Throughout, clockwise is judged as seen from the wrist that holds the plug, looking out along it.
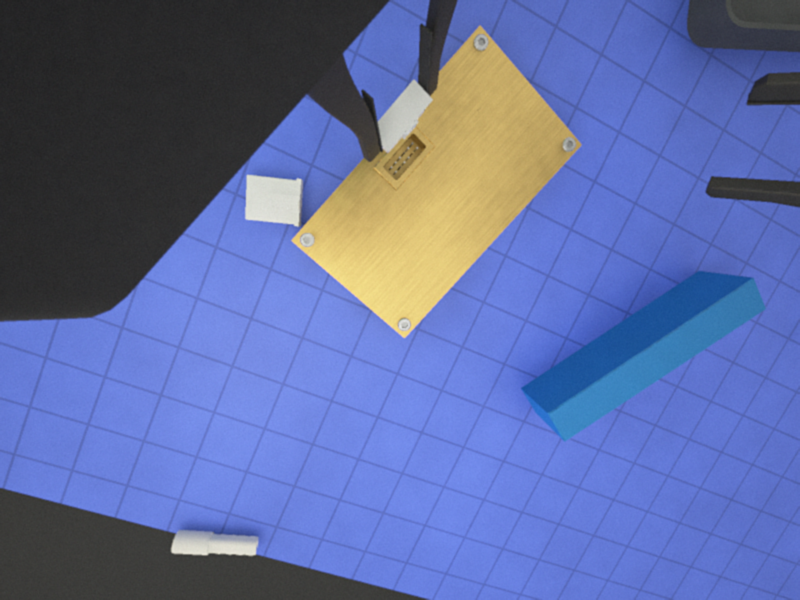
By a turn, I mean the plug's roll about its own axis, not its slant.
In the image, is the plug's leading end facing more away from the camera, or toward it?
Away

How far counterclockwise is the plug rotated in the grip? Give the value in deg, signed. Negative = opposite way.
0
